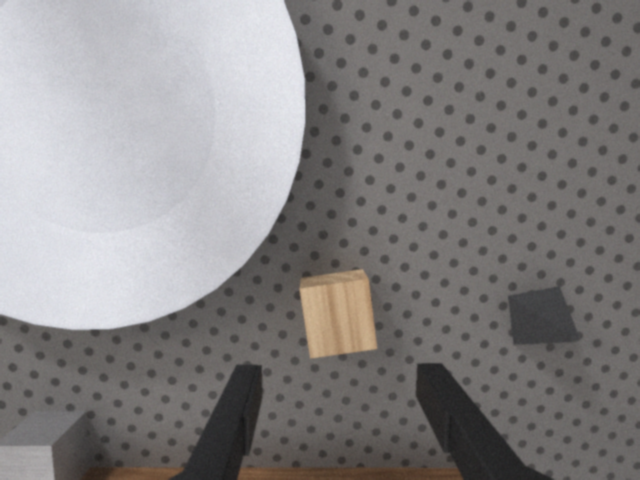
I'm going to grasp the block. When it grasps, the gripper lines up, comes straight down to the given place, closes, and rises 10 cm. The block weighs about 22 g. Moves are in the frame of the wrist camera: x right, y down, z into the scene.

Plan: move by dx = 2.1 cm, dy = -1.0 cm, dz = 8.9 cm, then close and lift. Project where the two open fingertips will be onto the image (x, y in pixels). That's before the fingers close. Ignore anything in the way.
[320, 307] and [412, 307]

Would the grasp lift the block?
No

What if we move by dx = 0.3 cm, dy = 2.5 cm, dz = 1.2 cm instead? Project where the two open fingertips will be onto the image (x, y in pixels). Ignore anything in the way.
[275, 432] and [416, 430]

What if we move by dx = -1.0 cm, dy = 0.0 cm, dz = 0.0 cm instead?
[233, 380] and [387, 379]

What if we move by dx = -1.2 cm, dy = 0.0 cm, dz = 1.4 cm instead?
[237, 367] and [376, 366]

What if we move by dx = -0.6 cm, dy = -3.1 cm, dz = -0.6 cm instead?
[242, 297] and [403, 296]

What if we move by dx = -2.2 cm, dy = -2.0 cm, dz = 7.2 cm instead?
[243, 294] and [343, 294]

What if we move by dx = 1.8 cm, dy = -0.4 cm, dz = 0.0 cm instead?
[312, 369] and [465, 368]

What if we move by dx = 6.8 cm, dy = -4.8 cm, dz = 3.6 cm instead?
[425, 245] and [544, 245]

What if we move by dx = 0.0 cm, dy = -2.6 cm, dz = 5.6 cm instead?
[278, 288] and [386, 287]
